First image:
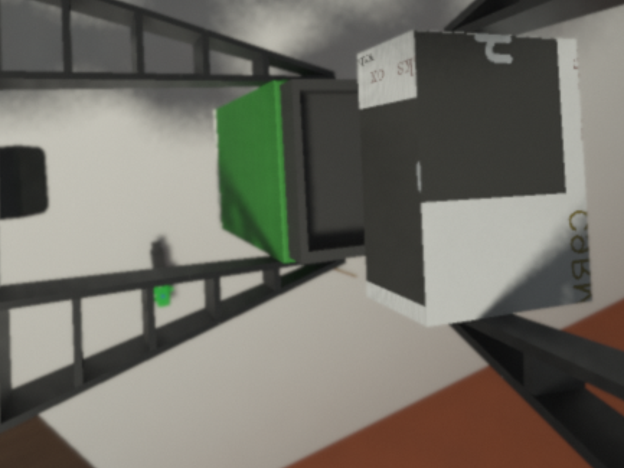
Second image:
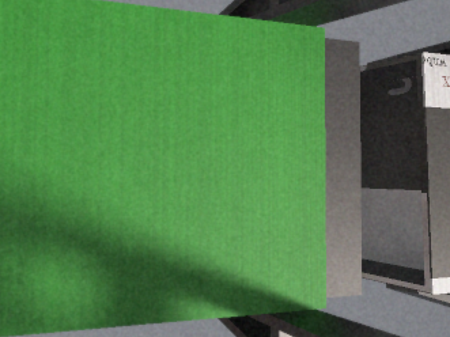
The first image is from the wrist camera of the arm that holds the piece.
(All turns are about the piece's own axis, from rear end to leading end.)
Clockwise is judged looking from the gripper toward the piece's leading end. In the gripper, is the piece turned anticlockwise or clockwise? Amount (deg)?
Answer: 3° anticlockwise

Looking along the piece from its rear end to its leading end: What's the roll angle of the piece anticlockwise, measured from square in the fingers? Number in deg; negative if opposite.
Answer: 3

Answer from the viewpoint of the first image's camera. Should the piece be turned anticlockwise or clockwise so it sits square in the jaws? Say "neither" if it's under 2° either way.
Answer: clockwise
